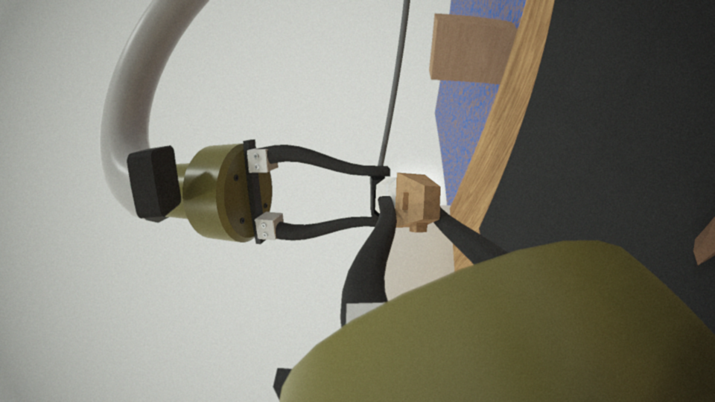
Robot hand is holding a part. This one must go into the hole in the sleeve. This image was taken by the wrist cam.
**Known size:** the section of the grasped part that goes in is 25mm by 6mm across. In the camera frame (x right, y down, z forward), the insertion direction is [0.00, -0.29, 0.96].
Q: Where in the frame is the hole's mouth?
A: [379, 202]
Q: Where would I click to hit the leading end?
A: [380, 197]
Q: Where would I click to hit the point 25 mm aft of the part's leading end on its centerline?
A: [396, 199]
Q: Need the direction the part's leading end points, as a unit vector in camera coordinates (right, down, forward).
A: [-0.28, -0.05, 0.96]
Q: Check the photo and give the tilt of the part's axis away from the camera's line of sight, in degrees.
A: 21
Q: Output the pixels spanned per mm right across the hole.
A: 1.5
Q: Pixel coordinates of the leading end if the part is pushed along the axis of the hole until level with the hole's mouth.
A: [379, 193]
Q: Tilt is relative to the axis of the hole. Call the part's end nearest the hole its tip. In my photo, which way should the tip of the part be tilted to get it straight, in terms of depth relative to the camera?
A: Toward the camera
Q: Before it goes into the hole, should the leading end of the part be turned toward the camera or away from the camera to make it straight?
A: toward
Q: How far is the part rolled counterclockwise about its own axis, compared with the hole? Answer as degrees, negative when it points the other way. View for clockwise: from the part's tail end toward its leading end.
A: -6
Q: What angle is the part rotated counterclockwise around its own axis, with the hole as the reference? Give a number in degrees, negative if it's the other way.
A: -6
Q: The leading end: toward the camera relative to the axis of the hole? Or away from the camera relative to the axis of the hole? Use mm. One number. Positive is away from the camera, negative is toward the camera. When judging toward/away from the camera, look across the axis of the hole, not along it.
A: -5.7
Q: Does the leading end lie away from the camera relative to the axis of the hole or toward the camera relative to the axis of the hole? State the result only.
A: Toward
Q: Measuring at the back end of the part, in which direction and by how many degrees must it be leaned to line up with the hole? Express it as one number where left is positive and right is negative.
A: +19°
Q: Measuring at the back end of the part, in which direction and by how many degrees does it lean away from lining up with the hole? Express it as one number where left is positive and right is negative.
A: -19°
